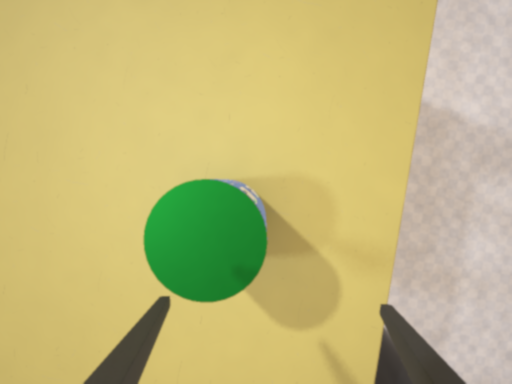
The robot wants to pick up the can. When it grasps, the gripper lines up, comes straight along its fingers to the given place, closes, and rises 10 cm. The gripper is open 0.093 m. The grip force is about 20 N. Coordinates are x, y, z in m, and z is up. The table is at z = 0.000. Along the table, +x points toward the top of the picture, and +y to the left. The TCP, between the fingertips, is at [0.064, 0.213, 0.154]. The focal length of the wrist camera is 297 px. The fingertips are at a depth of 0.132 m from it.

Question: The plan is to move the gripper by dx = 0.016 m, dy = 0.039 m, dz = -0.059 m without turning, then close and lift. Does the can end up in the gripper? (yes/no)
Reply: yes
